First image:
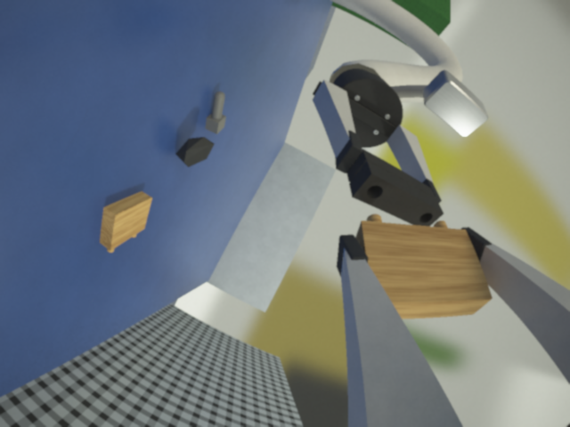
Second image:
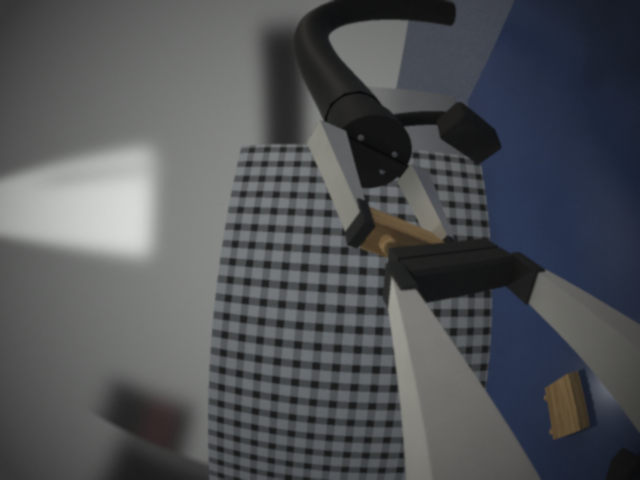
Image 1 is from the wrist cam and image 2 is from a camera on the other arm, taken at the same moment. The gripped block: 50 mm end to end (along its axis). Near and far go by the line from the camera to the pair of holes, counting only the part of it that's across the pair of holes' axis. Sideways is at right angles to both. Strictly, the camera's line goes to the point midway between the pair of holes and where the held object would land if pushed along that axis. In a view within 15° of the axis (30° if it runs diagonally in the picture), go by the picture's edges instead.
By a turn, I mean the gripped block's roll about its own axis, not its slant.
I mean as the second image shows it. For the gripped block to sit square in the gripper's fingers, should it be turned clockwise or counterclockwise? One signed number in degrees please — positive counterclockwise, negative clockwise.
-1
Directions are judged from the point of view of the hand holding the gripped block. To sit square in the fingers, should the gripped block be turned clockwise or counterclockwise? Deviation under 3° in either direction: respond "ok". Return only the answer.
ok
